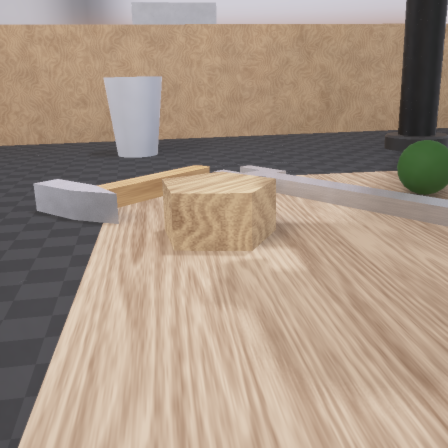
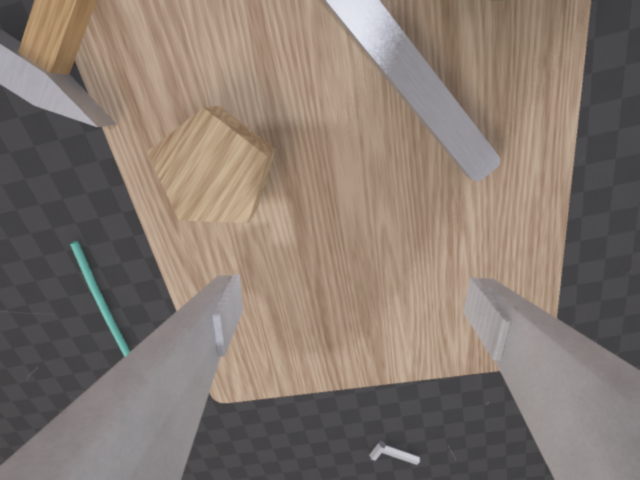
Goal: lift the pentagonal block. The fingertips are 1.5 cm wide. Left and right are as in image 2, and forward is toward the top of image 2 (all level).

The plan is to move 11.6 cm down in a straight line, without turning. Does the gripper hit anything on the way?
No
